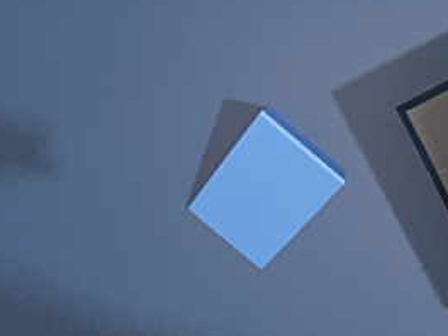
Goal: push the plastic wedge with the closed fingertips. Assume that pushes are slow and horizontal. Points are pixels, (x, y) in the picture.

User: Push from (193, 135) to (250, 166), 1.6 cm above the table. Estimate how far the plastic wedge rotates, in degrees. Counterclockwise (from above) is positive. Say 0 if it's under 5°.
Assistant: 0
